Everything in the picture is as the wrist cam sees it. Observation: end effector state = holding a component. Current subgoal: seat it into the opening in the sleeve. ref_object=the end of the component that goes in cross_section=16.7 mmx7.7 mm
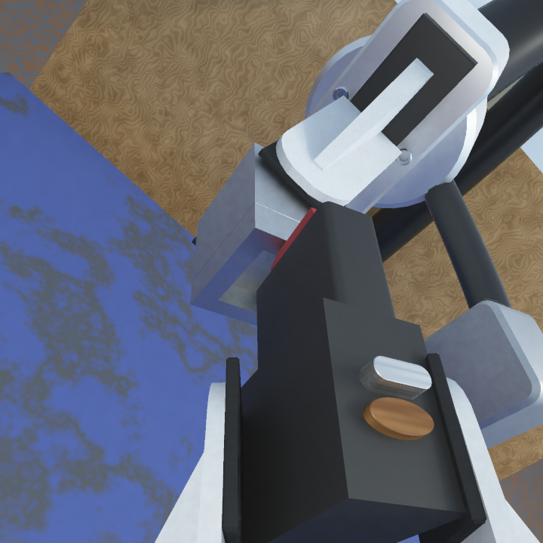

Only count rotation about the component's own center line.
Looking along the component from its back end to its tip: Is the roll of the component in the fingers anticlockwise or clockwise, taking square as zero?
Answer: Clockwise
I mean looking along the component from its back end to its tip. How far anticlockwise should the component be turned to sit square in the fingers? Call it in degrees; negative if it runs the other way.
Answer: +25
